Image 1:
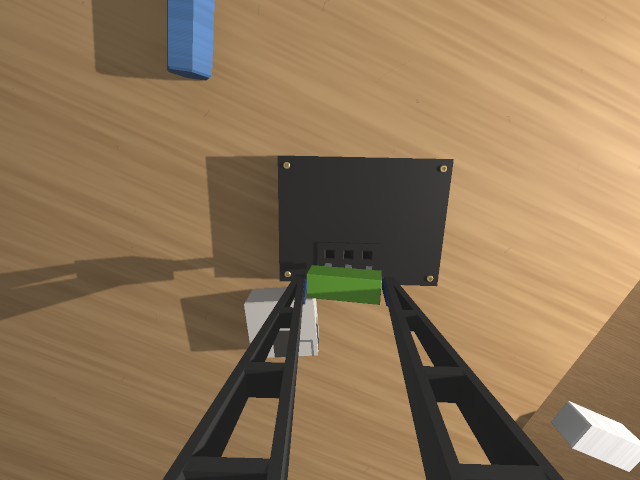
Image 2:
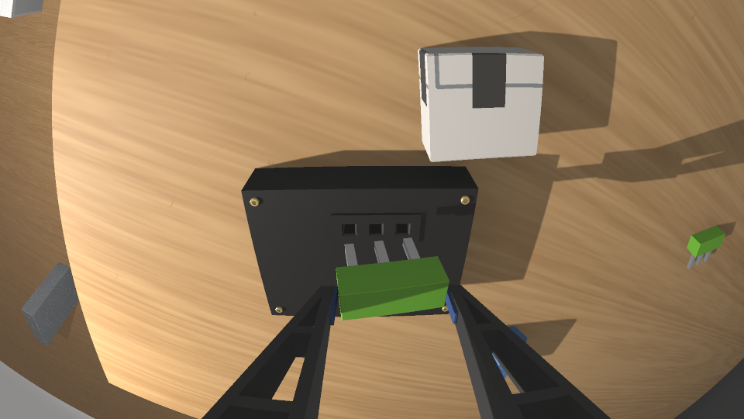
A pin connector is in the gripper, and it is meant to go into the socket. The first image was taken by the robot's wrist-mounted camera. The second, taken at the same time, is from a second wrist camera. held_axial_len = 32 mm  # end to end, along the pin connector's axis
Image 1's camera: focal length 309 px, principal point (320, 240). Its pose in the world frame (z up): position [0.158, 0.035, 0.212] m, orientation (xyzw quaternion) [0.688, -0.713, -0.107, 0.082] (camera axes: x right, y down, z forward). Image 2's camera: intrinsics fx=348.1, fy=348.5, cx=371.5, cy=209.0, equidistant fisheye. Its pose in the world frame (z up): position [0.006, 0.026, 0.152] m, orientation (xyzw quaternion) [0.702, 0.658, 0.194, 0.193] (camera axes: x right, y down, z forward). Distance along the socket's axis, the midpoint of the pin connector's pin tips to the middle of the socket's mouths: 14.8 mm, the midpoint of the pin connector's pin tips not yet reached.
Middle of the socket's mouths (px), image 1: (348, 255)
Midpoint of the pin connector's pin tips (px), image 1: (348, 267)
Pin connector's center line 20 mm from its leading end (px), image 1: (345, 280)
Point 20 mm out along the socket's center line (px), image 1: (350, 265)
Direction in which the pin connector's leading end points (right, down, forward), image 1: [0.17, -0.25, 0.95]
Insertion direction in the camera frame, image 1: [0.03, -0.26, 0.96]
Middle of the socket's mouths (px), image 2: (376, 229)
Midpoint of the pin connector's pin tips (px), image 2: (378, 244)
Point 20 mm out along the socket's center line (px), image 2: (377, 258)
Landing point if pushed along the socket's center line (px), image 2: (377, 224)
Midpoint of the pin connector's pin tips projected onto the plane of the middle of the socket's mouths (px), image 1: (347, 259)
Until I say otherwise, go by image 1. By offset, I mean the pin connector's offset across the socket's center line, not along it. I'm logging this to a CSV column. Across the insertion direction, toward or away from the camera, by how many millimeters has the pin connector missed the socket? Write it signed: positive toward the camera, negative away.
-2.8
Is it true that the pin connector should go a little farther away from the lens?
No
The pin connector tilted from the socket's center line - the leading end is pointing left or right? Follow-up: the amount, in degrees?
8° right
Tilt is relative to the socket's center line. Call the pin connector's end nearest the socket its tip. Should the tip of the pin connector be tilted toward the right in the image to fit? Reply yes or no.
no
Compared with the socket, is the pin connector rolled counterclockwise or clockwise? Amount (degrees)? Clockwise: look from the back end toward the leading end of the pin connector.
0°
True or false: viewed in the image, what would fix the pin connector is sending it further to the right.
True
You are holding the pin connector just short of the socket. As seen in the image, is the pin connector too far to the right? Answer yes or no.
No
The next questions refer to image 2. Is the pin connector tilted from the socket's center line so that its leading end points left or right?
Left
